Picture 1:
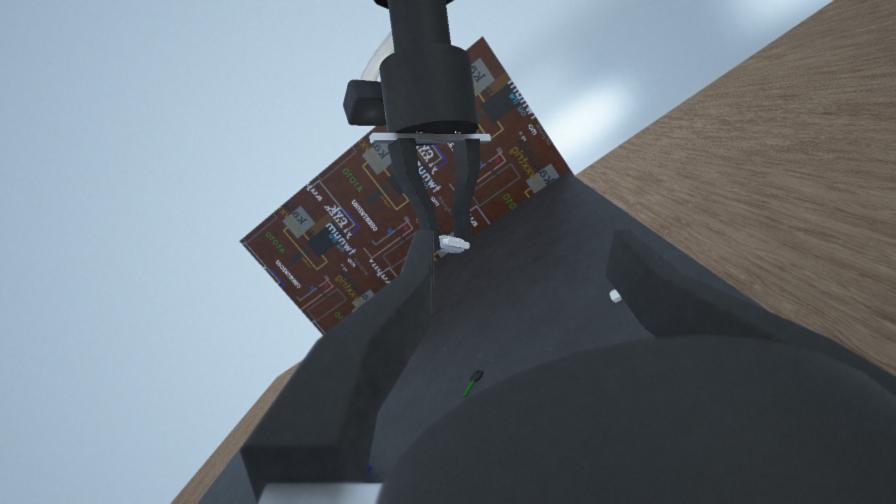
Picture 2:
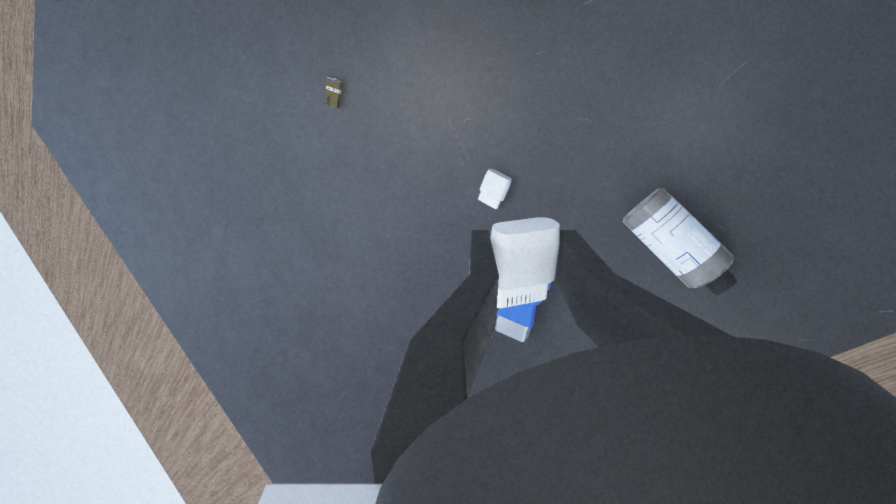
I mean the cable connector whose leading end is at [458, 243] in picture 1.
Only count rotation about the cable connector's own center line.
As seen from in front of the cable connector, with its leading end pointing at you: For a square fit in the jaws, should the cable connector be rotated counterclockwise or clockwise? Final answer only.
Counterclockwise
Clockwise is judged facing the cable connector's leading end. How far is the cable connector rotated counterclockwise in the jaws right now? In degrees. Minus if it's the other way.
-17
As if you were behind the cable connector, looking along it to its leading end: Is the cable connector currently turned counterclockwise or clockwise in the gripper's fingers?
Counterclockwise
